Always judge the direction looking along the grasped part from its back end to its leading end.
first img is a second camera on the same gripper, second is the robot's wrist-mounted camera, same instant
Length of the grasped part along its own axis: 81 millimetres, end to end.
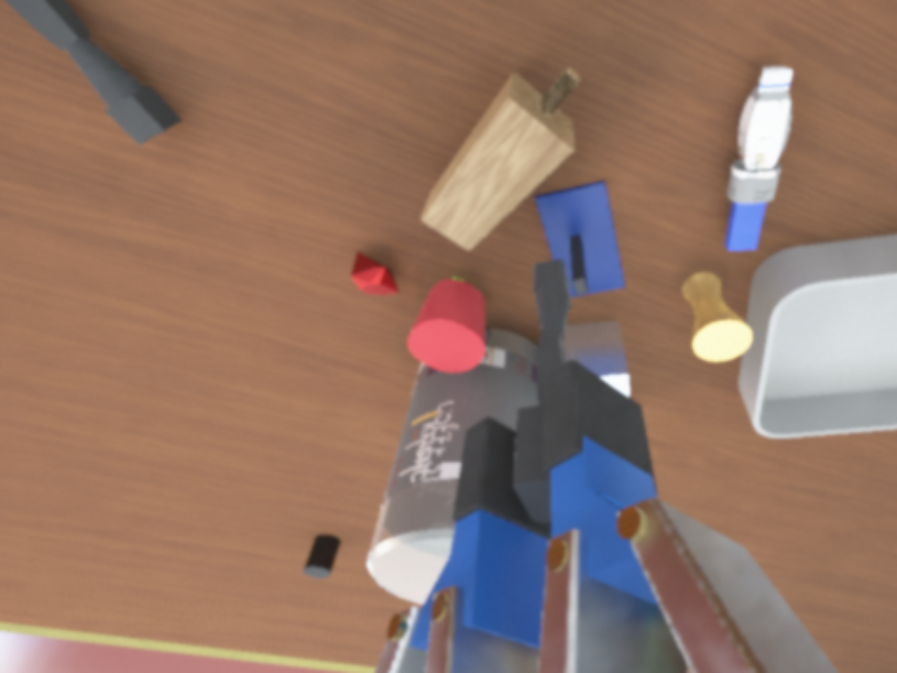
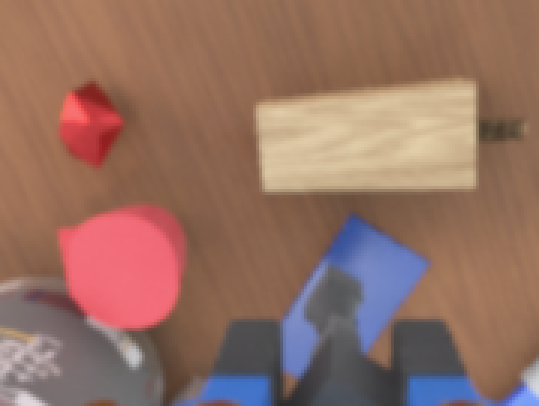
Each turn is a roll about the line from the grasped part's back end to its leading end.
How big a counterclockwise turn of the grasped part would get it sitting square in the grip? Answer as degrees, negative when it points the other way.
31.9
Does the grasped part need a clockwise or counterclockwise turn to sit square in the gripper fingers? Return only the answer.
Counterclockwise
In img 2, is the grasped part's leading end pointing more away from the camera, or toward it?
Away
